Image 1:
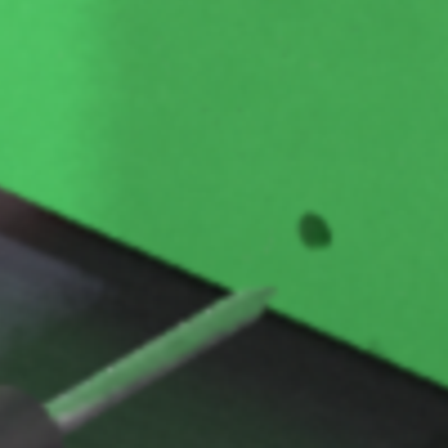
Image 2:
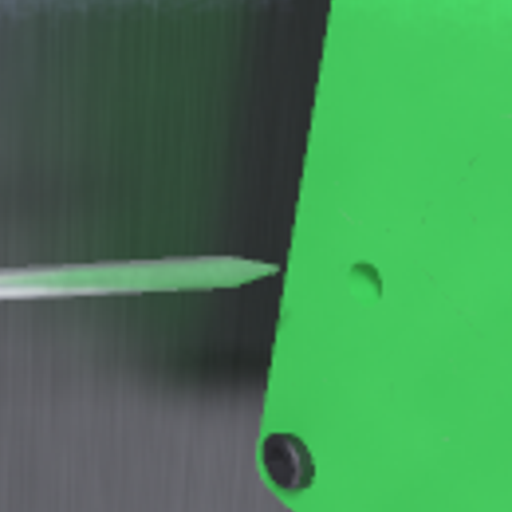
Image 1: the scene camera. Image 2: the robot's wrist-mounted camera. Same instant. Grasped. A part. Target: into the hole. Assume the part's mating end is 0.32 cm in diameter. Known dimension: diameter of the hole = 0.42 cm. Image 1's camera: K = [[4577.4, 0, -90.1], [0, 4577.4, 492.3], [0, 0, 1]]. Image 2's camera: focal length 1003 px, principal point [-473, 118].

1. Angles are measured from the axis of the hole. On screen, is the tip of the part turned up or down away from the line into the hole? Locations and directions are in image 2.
up
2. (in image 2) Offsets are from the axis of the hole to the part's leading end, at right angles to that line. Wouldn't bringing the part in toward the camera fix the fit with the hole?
Yes
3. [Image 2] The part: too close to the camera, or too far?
Too far
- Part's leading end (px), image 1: [276, 287]
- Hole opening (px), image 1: [314, 233]
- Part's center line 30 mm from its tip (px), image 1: [81, 404]
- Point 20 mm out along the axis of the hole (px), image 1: [182, 303]
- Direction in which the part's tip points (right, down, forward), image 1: [0.65, -0.39, 0.65]
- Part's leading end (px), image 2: [277, 268]
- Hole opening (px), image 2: [365, 283]
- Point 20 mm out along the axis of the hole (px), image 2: [150, 288]
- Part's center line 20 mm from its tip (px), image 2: [70, 280]
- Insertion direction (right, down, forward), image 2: [1.00, -0.03, -0.05]
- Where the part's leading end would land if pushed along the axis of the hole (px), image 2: [334, 267]
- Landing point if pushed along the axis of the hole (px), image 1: [312, 268]
